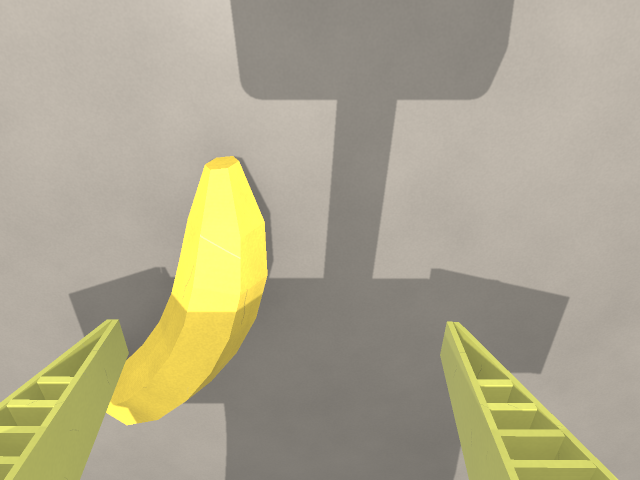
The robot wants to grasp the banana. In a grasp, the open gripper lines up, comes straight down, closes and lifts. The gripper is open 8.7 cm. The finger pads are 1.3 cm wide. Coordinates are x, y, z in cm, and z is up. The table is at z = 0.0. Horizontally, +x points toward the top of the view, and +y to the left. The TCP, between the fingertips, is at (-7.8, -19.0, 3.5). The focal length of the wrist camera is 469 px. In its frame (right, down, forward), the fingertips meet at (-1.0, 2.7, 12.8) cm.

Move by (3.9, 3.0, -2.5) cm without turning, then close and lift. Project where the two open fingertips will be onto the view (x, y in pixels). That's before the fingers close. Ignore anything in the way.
(15, 166) and (334, 168)

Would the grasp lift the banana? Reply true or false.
false

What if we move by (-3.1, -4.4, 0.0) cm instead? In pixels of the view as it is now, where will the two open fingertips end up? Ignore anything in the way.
(290, 411) and (573, 413)

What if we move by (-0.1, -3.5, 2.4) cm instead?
(237, 415) and (617, 417)

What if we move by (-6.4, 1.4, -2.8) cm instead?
(150, 403) and (369, 404)

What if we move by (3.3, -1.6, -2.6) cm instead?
(185, 185) and (496, 187)

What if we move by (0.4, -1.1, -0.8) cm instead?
(170, 307) and (480, 309)
